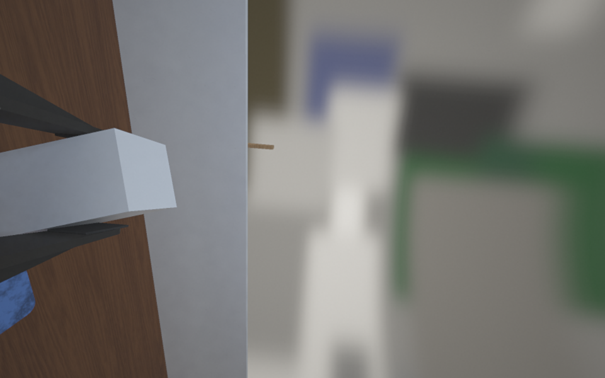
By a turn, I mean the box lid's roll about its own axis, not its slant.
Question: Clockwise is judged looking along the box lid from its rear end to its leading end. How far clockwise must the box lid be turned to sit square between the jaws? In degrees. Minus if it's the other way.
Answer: 16
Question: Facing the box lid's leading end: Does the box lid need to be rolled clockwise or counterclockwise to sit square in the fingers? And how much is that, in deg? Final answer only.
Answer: Counterclockwise, 16°
